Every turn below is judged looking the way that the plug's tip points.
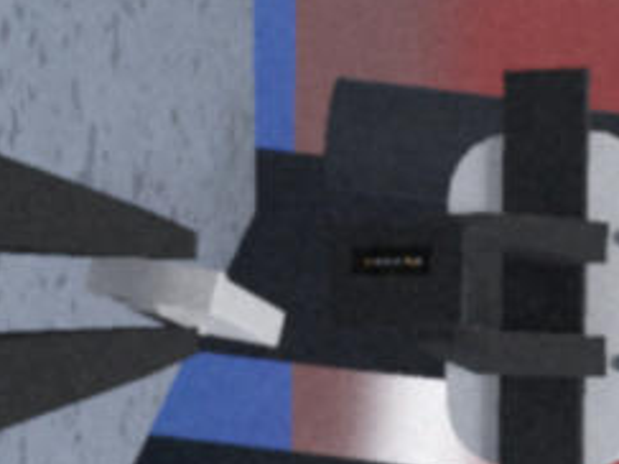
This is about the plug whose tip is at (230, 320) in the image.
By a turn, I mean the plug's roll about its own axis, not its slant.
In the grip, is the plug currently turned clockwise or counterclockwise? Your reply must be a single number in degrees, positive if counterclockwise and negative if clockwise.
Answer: -9

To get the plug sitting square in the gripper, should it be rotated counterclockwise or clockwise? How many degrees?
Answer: 9° counterclockwise
